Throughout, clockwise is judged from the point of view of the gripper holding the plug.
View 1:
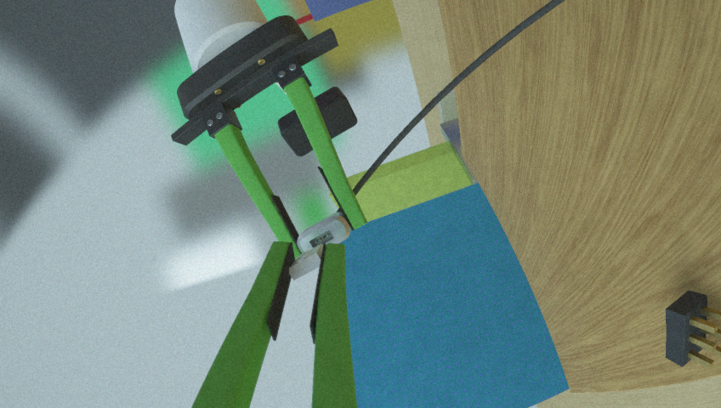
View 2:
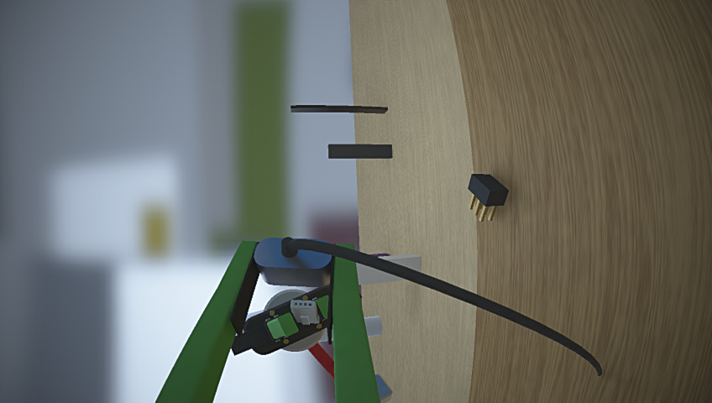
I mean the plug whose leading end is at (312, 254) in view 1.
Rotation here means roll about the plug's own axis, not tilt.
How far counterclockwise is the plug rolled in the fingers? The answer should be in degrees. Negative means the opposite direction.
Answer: +31
